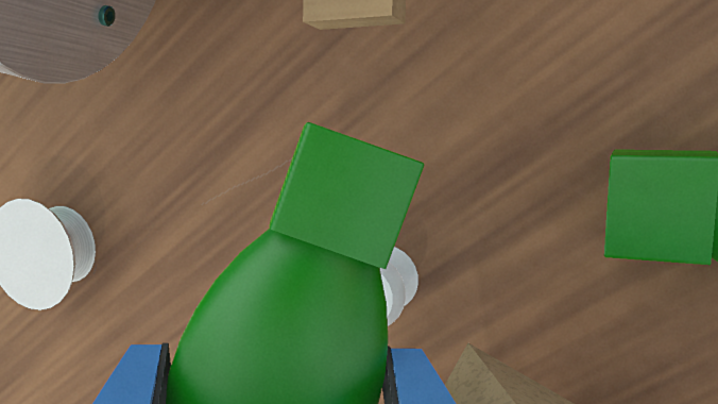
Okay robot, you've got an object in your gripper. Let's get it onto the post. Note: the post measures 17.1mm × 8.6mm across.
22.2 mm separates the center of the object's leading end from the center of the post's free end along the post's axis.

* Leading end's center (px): [362, 143]
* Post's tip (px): [354, 22]
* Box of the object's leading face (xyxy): [303, 121, 426, 163]
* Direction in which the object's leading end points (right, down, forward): [0.33, -0.94, -0.10]
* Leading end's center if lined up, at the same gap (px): [351, 143]
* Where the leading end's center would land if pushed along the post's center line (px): [365, 22]
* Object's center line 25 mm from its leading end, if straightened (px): [358, 274]
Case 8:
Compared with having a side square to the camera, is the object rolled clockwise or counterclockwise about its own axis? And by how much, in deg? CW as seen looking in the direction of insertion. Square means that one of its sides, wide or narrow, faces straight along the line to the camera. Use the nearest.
6° clockwise
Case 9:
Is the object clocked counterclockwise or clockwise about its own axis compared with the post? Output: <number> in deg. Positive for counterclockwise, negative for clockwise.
-25
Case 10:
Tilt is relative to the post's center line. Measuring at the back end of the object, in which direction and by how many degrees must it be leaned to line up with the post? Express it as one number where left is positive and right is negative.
-18°
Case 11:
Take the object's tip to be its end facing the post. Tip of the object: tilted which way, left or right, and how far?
18° to the right
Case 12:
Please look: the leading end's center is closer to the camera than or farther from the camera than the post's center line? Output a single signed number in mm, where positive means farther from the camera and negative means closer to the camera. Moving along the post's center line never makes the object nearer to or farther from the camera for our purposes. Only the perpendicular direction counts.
0
